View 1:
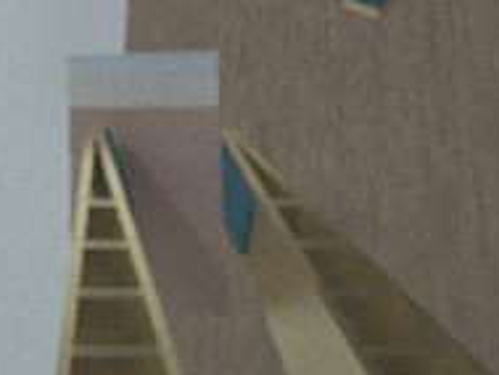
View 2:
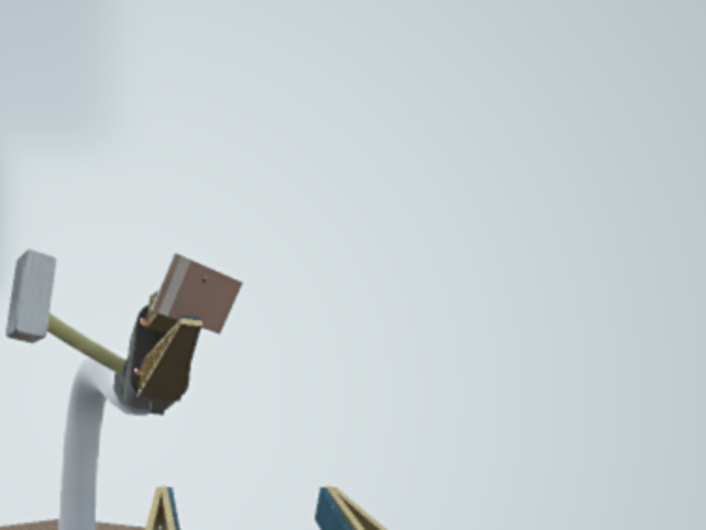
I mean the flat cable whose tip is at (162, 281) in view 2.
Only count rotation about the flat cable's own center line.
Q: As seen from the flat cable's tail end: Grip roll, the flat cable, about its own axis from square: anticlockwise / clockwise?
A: anticlockwise
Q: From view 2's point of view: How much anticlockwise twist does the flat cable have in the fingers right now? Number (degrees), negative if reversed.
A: -27
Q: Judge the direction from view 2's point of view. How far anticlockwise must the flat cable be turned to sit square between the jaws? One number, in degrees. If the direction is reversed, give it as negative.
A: 27
